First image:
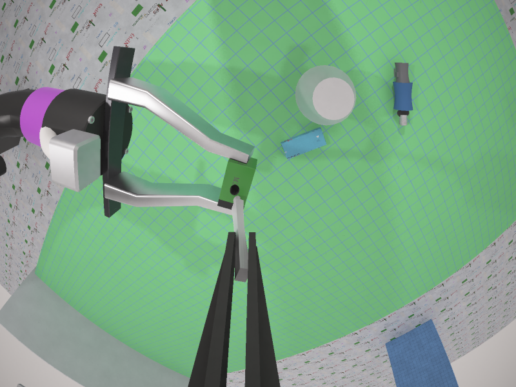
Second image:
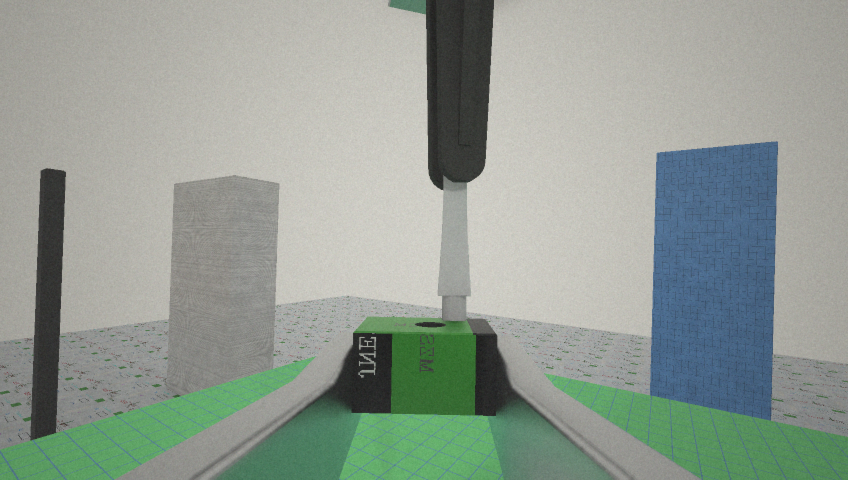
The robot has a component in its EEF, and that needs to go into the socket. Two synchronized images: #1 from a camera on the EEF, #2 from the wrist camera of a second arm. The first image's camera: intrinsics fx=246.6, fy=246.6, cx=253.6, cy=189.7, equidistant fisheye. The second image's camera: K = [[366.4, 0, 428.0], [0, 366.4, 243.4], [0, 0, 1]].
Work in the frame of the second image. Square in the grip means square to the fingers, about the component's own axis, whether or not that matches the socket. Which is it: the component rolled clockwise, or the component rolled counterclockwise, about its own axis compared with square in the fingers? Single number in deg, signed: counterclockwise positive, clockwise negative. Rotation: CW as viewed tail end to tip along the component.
-20
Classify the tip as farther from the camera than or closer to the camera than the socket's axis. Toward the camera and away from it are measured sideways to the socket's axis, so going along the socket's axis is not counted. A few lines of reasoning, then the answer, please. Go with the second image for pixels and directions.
The second image: tip at [454, 320], socket at [430, 324]
The first image: tip at [236, 199], socket at [234, 190]
Let g be the gap along the axis, d the offset away from the second image's camera, and s the offset to the right in the second image
s ≈ 5.1 mm
In the second image it looks 1.0 mm out along the axis: 0.98 g + 0.21 d - 0.01 s = 1.0
In the first image it looks 2.8 mm across the axis (right is positive): 1.0 d = 2.8
Solving: g = 0.5 mm, d = 2.8 mm
=> Farther
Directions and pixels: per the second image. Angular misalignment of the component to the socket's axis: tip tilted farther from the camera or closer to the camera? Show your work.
If it were straight, the component would be seen about 79° from end-on
It's seen about 88° from end-on
Its tail end leans 88 - 79 = 9° farther from the camera, so its tip points closer to the camera
=> Closer
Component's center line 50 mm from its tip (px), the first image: [242, 265]
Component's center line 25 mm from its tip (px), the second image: [454, 211]
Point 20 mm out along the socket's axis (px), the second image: [432, 232]
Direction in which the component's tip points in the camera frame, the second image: [-0.02, 0.98, -0.17]
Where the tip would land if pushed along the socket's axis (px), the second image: [454, 322]
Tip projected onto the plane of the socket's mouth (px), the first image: [237, 199]
